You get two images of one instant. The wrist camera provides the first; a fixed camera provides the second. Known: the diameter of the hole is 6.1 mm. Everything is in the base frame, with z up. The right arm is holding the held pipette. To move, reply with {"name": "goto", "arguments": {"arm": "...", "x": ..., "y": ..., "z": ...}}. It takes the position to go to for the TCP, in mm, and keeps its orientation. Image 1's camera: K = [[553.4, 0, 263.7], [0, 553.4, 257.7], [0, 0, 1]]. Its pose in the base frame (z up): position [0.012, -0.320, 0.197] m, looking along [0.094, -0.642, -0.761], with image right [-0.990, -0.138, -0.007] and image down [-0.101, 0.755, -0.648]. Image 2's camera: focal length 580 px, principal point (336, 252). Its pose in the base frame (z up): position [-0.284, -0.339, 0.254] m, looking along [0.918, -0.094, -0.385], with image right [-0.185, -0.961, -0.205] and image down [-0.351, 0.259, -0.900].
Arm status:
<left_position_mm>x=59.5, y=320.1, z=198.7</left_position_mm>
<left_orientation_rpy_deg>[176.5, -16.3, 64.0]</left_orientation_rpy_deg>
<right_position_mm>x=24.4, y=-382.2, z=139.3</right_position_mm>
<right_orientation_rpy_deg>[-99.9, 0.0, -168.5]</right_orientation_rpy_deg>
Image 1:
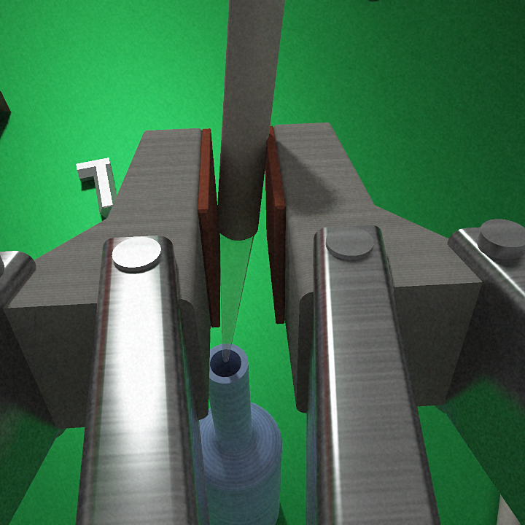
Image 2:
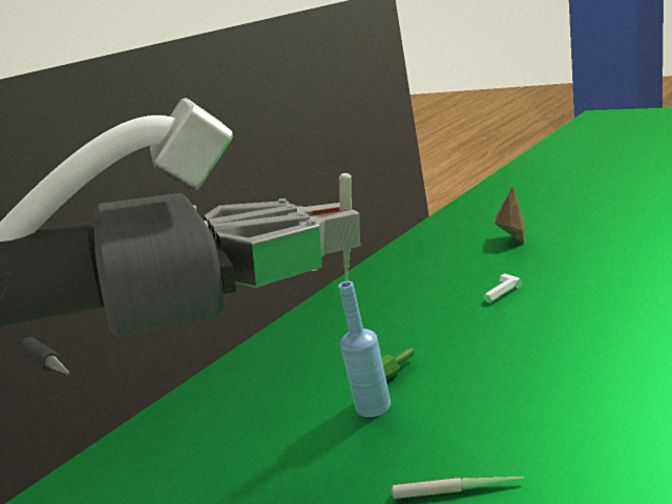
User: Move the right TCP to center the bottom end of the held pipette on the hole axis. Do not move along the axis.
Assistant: {"name": "goto", "arguments": {"arm": "right", "x": 24.3, "y": -381.6, "z": 139.3}}
